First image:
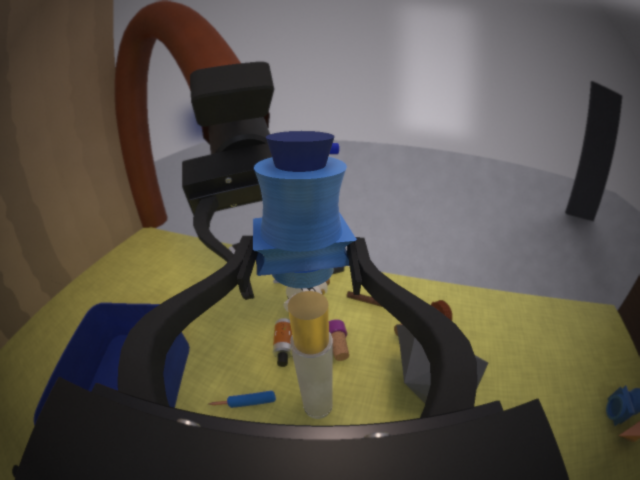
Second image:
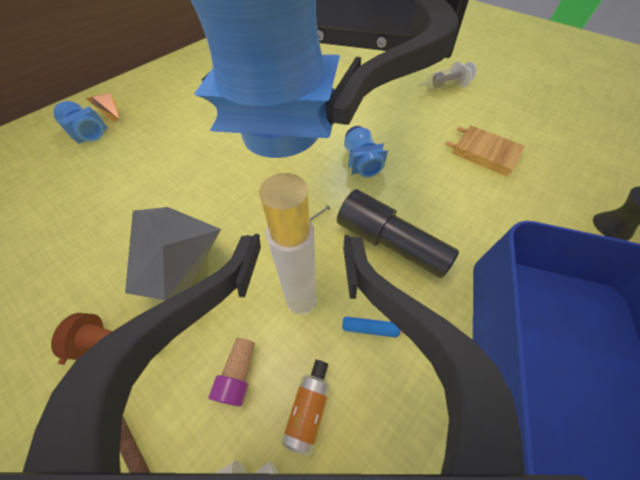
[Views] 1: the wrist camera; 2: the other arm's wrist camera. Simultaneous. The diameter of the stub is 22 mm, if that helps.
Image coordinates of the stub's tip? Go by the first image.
(307, 304)
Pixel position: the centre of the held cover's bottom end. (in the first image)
(301, 267)
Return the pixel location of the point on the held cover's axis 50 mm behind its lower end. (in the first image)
(300, 159)
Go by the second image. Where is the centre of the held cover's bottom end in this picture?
(281, 132)
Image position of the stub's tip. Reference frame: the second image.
(283, 190)
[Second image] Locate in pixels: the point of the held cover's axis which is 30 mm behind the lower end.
(263, 39)
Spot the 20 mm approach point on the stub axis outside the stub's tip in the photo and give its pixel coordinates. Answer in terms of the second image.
(277, 155)
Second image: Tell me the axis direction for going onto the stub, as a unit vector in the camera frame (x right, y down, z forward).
[0.00, 0.53, 0.85]
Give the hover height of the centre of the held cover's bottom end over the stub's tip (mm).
28 mm
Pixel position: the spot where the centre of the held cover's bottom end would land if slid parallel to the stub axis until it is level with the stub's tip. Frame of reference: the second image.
(288, 185)
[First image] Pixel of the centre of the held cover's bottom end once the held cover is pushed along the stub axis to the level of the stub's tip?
(306, 309)
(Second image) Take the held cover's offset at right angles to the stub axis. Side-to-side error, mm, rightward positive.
3 mm
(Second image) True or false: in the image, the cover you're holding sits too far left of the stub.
False
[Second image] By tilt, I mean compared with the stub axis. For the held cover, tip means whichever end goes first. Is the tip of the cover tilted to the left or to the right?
The tip is tilted to the right.
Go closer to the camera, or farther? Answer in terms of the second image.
Closer.
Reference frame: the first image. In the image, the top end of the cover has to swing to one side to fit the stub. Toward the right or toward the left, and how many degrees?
Toward the left, 3°
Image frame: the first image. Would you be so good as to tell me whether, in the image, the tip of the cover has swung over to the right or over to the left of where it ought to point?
It has swung 3° over to the left.
